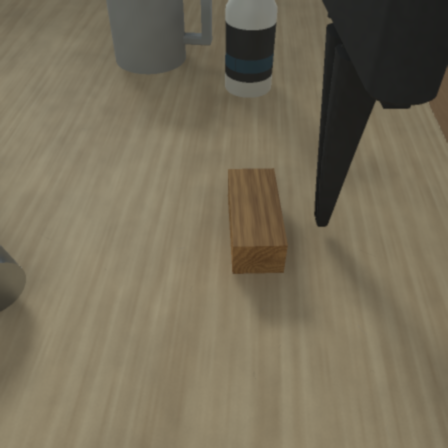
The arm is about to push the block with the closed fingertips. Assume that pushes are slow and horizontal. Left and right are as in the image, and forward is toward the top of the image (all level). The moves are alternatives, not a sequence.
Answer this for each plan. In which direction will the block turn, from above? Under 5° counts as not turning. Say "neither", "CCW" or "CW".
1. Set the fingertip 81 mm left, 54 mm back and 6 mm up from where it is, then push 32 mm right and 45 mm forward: CCW
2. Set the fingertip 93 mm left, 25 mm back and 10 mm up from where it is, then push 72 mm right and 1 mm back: CCW
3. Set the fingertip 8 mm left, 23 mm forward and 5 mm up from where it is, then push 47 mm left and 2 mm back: CCW
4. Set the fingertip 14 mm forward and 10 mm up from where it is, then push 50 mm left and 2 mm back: CCW
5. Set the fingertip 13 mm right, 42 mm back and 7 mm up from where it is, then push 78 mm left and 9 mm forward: CW
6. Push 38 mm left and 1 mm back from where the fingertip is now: neither
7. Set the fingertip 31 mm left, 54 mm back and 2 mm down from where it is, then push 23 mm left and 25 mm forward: CW
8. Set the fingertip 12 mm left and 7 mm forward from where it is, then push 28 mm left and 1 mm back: CCW
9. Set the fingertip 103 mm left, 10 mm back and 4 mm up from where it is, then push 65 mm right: CCW
